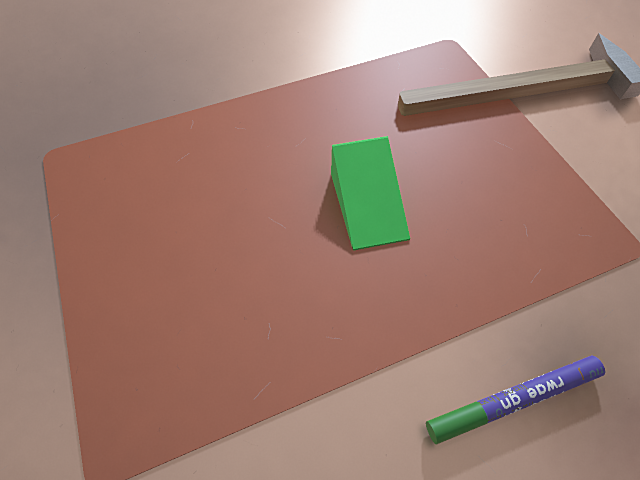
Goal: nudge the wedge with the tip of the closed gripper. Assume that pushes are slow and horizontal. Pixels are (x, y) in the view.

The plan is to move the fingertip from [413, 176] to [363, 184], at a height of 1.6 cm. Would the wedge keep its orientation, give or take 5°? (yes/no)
yes
